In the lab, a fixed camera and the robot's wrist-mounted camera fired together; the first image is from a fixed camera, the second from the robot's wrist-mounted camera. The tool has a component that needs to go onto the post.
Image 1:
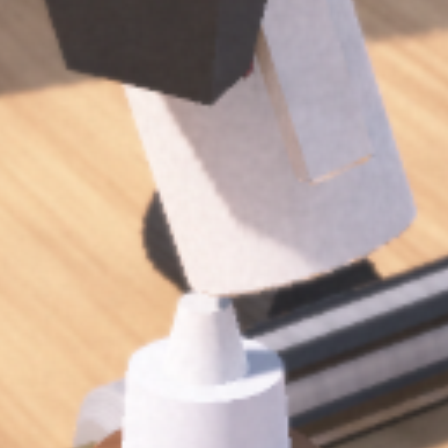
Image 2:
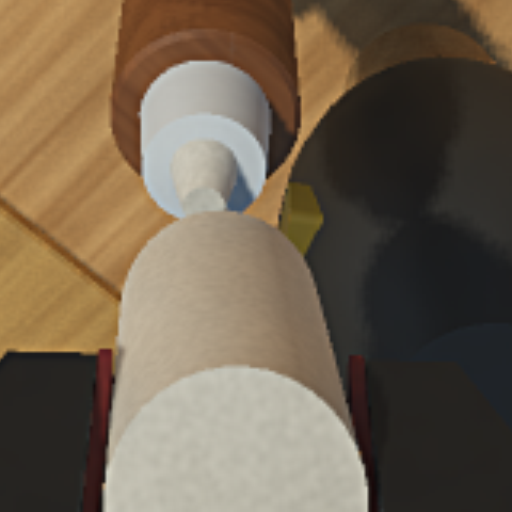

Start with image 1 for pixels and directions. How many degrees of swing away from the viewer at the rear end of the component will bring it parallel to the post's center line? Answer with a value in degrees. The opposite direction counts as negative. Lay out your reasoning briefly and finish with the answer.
If it were straight, the component would be seen about 66° from end-on
It's seen about 76° from end-on
Its rear end leans 76 - 66 = 10° away from the viewer, so its leading end points toward the viewer
Answer: -10

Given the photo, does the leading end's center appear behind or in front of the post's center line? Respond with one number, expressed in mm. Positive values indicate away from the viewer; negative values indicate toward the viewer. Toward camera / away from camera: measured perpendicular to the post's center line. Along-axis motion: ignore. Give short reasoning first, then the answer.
Image 1: leading end at (304, 250), post at (205, 301)
Image 2: leading end at (219, 312), post at (203, 206)
Let g be the gap along the axis, d the offset away from image 1's camera, and s the offset to the right in image 1
s ≈ 7.1 mm
In image 1 it looks 3.6 mm out along the axis: 0.91 g + 0.42 d - 0.01 s = 3.6
In image 2 it looks 1.6 mm across the axis (right is positive): 0.92 d + 0.39 s = 1.6
Solving: g = 4.6 mm, d = -1.3 mm
Answer: -1.3

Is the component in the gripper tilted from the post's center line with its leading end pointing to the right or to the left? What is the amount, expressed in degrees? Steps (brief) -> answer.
Leading end at (304, 250)
10 mm back along its center line: (261, 118)
If it were straight, that would be at (305, 119)
The difference has a component of 43.4 px to the left
At about 14.2 px/mm, that's 43.4 / 14.2 = 3.1 mm
Its rear end leans asin(3.1 / 10) = 18° that way, so its leading end points to the right
Answer: 18° right
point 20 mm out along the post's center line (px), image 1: (204, 39)
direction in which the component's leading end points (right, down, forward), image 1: [0.30, 0.91, 0.30]
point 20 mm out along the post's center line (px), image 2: (200, 377)
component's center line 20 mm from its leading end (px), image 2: (228, 414)
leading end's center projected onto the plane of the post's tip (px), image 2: (219, 275)
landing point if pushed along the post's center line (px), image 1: (303, 309)

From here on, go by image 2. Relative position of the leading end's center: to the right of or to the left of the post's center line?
right

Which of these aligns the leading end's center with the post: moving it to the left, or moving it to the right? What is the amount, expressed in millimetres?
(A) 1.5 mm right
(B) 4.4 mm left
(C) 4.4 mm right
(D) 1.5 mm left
D
